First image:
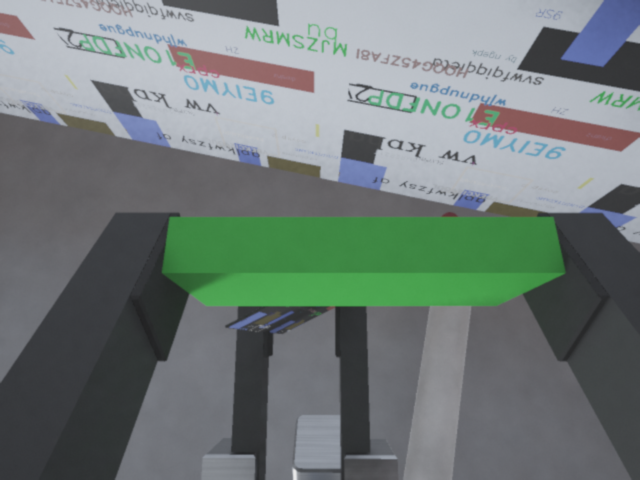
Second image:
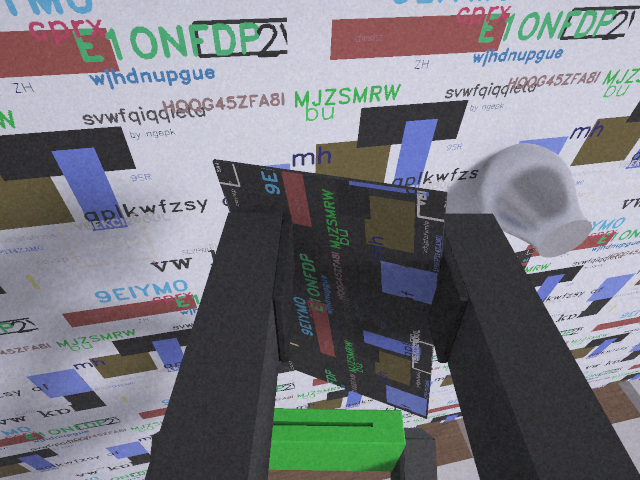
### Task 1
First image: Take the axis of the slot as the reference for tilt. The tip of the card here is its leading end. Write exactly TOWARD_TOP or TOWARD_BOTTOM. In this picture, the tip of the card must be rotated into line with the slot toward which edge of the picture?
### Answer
TOWARD_TOP
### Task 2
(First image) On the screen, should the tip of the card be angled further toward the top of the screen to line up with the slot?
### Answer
Yes
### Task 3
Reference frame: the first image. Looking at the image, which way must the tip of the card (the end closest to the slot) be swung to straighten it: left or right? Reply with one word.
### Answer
right
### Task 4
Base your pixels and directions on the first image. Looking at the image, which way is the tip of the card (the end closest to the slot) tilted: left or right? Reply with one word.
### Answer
left
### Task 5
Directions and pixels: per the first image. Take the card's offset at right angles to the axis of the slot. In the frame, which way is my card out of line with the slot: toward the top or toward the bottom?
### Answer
top
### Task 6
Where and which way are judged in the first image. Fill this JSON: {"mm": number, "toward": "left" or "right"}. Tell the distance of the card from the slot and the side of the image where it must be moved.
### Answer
{"mm": 16.3, "toward": "right"}
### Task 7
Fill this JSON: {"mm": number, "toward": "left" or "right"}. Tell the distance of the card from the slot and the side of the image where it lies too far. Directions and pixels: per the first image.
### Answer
{"mm": 16.3, "toward": "left"}
